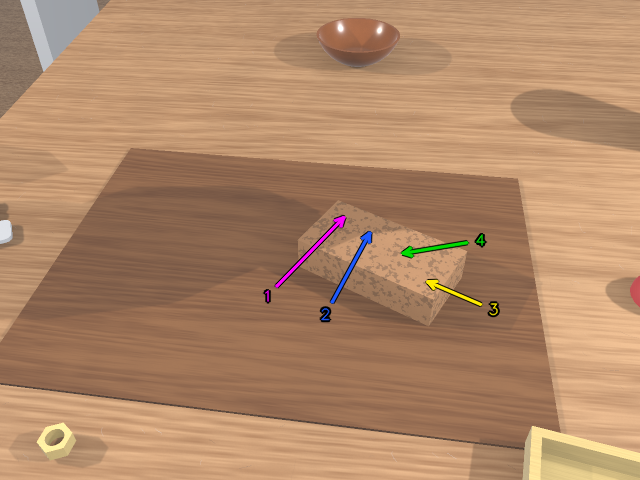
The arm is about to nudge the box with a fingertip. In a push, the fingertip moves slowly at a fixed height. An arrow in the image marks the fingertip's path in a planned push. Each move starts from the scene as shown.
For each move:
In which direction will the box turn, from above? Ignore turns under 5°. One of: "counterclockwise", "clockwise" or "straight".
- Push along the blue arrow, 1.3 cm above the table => clockwise
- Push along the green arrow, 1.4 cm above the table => clockwise
